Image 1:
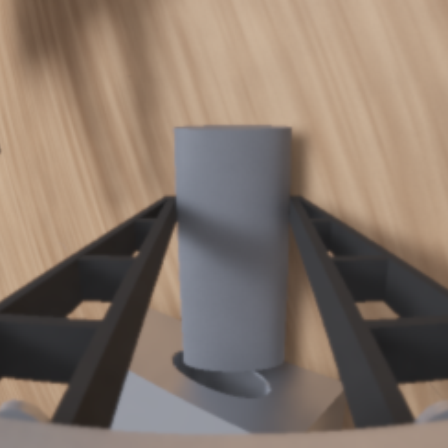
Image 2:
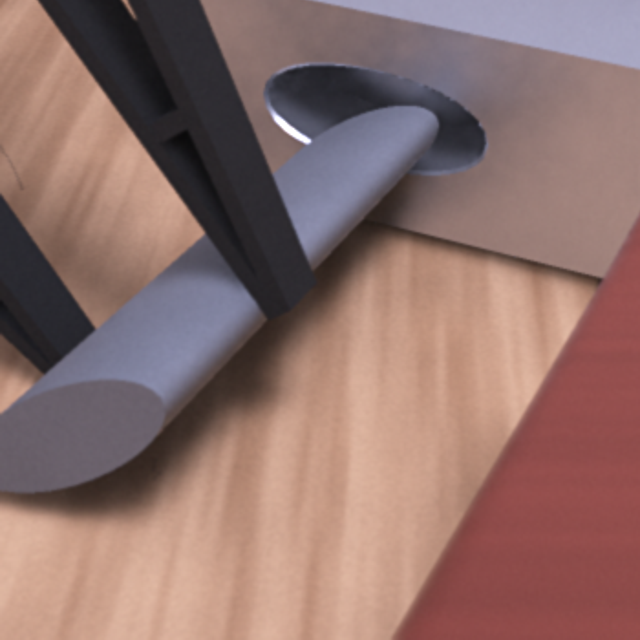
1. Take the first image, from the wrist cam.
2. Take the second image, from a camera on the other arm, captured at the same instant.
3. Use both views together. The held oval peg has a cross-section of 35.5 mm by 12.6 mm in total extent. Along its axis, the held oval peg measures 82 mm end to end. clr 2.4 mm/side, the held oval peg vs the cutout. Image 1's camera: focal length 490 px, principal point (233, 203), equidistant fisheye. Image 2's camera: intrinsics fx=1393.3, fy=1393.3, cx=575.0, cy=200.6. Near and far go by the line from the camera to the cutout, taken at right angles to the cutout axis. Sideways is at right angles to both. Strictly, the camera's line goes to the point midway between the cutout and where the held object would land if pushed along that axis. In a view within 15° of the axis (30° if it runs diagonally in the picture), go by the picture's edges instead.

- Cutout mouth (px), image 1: (218, 372)
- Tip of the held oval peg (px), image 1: (233, 361)
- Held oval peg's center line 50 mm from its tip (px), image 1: (233, 227)
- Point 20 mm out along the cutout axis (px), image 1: (217, 323)
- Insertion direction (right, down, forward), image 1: [0.00, 0.96, 0.26]
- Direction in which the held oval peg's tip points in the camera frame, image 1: [0.01, 0.96, 0.26]
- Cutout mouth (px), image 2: (373, 119)
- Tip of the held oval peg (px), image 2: (357, 156)
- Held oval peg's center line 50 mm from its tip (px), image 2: (201, 305)
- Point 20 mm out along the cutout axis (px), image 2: (318, 169)
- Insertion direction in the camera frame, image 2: [0.31, -0.44, 0.84]
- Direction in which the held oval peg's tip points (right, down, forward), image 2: [0.30, -0.45, 0.84]
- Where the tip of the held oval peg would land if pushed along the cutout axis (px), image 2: (362, 151)
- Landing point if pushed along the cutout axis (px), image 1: (233, 366)
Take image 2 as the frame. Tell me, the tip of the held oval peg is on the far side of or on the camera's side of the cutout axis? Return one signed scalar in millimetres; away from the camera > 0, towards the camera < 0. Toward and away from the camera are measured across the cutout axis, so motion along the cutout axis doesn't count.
6
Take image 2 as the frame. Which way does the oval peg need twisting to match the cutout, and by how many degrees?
Clockwise, 37°
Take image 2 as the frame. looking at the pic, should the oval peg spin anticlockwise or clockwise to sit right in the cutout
clockwise
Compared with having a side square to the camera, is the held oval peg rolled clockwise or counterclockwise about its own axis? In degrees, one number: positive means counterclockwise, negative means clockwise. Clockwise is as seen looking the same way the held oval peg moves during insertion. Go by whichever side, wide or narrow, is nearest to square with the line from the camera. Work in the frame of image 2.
-14
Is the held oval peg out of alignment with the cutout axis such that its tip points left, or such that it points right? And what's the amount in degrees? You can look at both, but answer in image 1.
0°
